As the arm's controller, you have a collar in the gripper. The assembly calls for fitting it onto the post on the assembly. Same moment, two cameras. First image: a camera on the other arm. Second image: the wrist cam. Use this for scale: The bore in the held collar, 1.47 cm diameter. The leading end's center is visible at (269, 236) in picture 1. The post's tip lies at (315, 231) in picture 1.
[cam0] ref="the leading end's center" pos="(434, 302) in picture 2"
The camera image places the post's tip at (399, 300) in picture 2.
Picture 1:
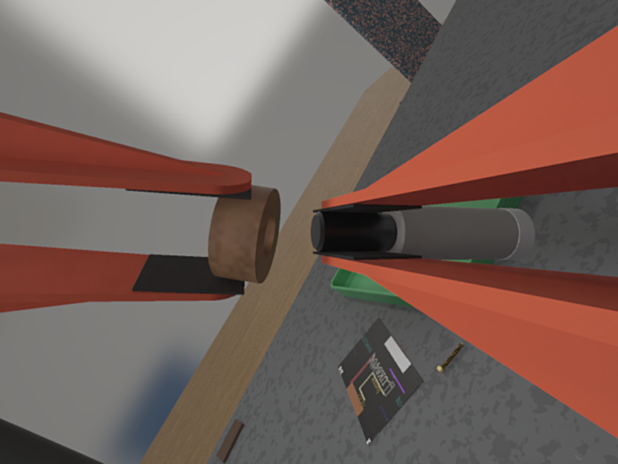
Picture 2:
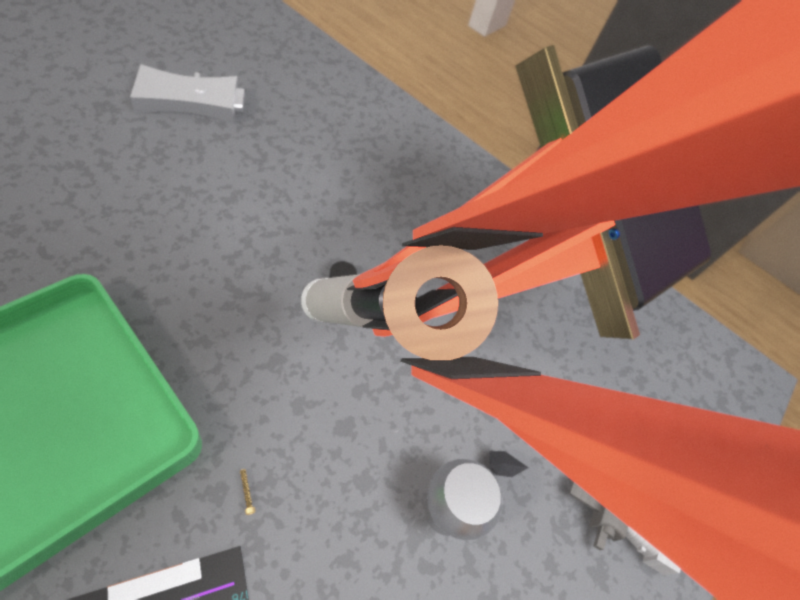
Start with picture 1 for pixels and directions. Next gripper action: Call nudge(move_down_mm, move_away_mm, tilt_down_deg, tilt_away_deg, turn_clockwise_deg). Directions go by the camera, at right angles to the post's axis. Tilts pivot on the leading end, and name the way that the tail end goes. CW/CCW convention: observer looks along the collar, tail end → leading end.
nudge(-1.8, 3.3, 8, -22, 0)
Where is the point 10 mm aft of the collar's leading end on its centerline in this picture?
(240, 231)
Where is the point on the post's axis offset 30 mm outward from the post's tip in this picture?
(228, 230)
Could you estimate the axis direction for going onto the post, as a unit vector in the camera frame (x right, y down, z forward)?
[0.96, 0.01, 0.27]
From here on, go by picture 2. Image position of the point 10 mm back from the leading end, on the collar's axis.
(438, 302)
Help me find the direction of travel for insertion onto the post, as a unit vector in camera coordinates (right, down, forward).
[-0.44, 0.00, 0.90]
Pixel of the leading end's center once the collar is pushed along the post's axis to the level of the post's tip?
(409, 301)
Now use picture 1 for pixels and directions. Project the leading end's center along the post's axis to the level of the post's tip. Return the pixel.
(317, 236)
